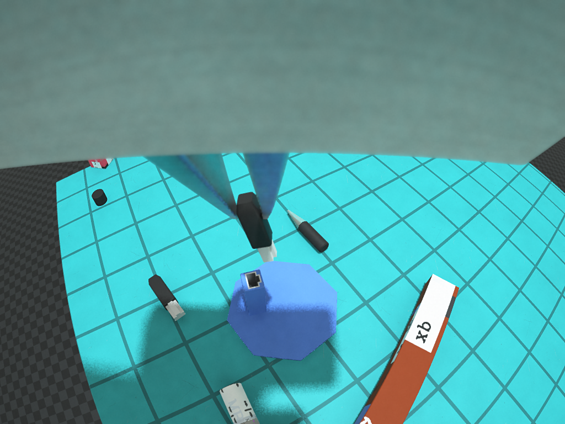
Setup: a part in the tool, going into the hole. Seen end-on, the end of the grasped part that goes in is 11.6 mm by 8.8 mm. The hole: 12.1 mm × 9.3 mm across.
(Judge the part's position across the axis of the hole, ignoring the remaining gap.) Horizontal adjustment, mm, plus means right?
-13.7 mm
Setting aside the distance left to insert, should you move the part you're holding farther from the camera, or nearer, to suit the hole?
Farther
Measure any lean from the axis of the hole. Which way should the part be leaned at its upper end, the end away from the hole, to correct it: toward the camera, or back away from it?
Toward the camera
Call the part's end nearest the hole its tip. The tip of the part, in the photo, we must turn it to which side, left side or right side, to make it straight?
left
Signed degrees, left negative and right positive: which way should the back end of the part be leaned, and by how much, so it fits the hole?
+14°
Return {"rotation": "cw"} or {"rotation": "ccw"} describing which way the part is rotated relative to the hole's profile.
{"rotation": "cw"}
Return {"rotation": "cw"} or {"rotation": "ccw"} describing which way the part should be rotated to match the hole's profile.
{"rotation": "ccw"}
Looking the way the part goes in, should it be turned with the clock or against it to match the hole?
Against it
